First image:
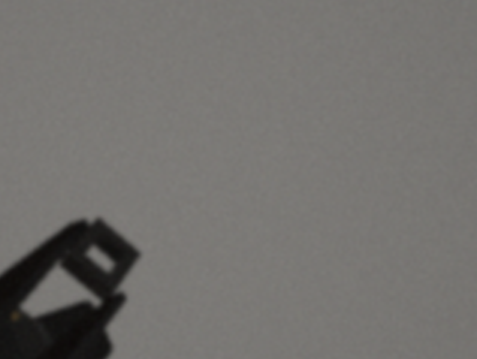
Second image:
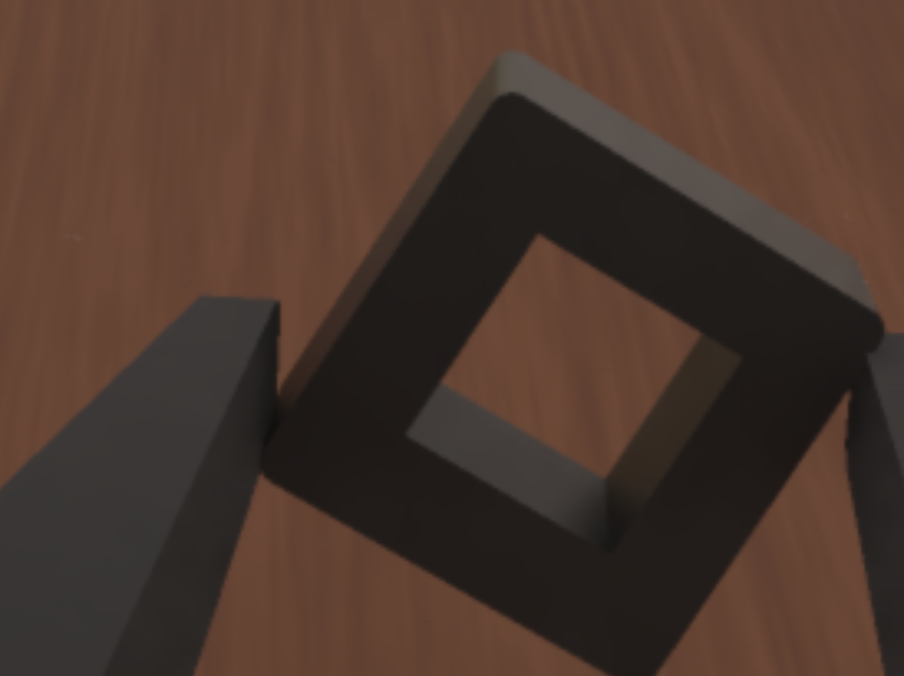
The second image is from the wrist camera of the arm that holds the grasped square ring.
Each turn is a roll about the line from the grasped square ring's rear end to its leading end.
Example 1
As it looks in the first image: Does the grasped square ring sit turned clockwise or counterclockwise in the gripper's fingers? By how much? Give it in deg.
Counterclockwise, 29°
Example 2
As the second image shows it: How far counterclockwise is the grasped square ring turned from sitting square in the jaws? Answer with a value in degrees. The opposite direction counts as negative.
-29
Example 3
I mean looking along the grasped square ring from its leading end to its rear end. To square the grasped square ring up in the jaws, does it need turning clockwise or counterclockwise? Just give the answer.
Clockwise
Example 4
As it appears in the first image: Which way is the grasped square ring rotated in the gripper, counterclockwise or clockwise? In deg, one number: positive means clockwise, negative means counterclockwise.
-29
